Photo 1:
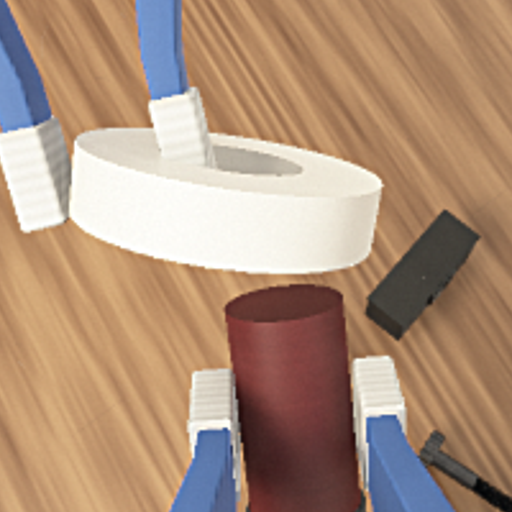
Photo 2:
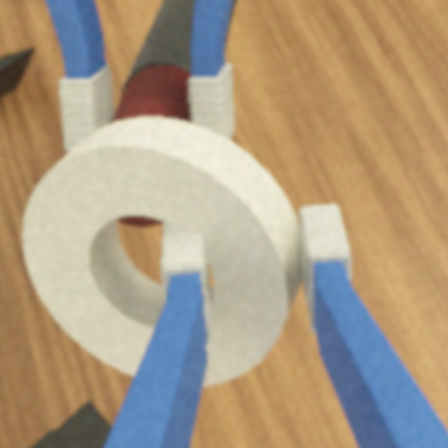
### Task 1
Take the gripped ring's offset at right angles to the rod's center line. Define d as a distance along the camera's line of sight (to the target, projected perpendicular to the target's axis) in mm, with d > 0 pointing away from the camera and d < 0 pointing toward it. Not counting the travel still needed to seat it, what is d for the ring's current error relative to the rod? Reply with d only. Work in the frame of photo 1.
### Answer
5.2
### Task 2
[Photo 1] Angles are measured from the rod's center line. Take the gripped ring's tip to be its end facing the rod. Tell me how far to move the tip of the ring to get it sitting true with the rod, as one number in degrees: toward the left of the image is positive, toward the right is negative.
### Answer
-14°
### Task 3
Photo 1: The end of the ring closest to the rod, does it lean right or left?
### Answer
It leans left.
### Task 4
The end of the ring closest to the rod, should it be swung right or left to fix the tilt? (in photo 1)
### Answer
It should be swung right.
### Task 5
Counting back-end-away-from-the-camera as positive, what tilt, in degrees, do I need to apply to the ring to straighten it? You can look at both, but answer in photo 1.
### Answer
2 degrees
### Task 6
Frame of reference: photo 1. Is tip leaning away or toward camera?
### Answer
away
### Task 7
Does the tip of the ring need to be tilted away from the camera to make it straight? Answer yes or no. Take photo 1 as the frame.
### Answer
no
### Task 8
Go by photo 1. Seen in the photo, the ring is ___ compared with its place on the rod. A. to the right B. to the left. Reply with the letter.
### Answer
B
